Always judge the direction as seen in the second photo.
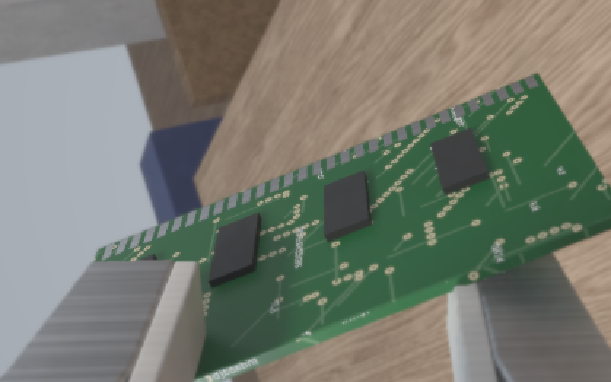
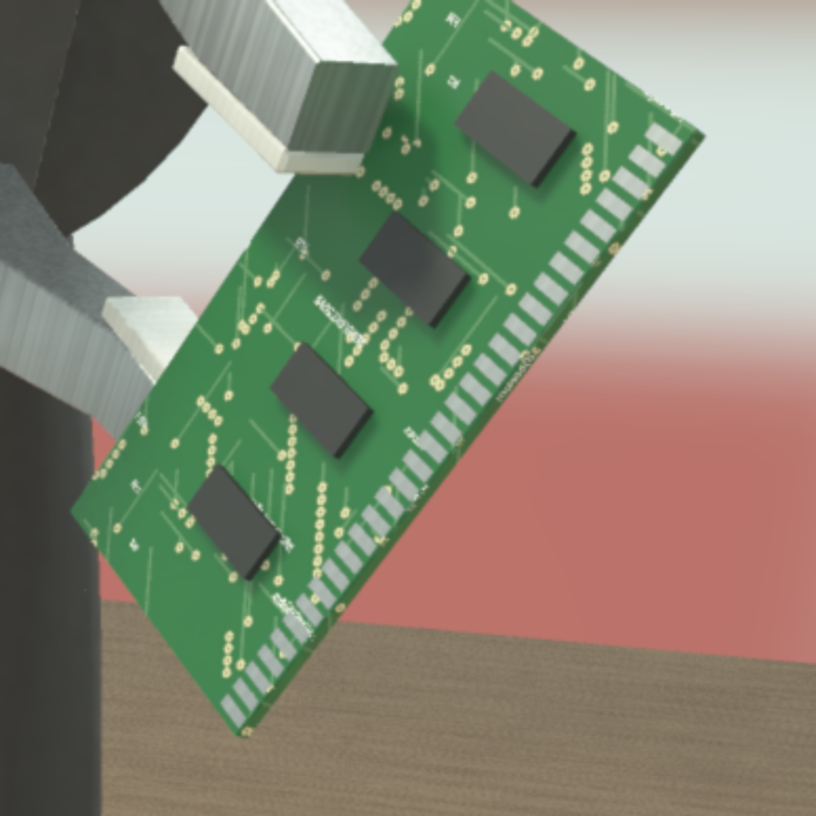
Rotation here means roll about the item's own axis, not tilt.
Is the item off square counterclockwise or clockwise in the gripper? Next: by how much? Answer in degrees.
clockwise, 22°
